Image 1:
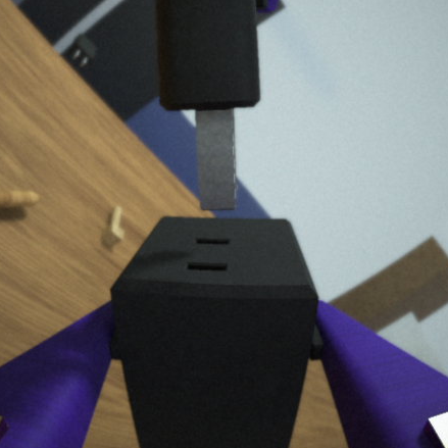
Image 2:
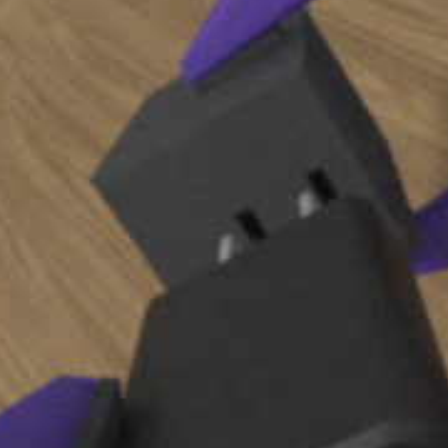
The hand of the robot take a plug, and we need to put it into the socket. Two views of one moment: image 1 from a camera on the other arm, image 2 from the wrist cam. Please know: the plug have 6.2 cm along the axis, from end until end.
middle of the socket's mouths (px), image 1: (209, 252)
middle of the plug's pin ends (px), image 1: (220, 199)
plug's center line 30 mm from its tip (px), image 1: (213, 45)
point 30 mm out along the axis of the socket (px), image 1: (208, 103)
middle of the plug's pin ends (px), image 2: (276, 232)
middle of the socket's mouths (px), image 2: (290, 211)
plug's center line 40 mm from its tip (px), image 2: (280, 402)
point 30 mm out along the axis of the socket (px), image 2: (287, 304)
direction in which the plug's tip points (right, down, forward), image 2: [0.02, -0.22, 0.97]
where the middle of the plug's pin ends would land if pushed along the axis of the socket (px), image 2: (278, 202)
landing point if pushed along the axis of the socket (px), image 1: (220, 251)

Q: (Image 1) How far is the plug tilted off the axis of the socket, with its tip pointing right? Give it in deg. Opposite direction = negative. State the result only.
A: 3

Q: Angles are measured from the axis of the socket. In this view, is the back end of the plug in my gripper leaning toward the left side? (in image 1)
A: Yes

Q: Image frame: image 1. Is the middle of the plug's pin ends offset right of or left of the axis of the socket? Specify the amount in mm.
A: right, 2 mm

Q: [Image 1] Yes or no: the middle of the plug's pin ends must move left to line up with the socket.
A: yes

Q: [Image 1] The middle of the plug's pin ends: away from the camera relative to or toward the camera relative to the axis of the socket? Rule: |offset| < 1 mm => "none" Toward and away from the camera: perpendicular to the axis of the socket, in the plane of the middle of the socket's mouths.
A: none

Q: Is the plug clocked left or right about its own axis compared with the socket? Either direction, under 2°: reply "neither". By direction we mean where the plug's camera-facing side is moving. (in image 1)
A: neither

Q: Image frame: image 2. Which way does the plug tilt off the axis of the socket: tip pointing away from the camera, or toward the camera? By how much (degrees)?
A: toward, 2°

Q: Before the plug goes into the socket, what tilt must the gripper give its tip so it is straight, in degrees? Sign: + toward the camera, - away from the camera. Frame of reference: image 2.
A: -2°
